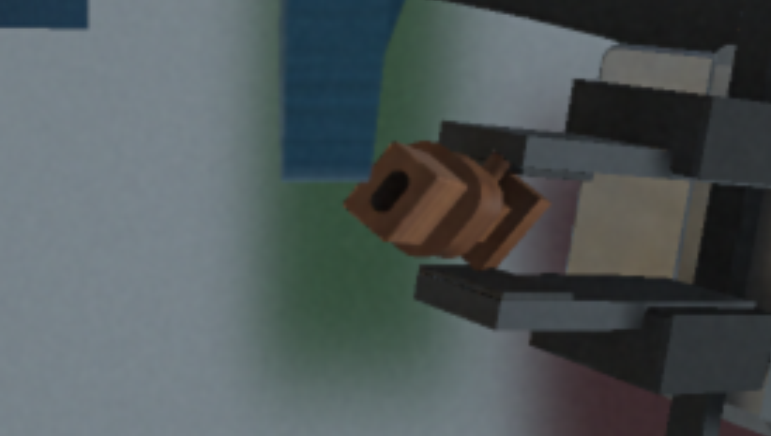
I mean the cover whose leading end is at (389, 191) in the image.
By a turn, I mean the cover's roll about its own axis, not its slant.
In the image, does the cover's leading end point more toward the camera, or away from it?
Toward

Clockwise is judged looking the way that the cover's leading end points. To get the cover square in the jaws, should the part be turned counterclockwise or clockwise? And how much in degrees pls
29° clockwise
